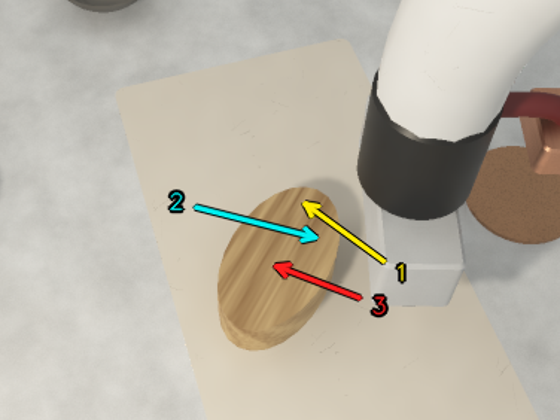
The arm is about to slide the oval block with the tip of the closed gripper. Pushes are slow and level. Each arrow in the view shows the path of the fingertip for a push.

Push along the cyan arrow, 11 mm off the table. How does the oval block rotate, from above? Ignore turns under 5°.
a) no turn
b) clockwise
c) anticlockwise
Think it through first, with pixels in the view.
The push goes from (196, 207) to (315, 237).
In the view, it goes mostly right.
The center of mass is at (278, 266).
The push's line passes above the center of mass.
Pushing right, above the center of mass, turns it clockwise.
Answer: b
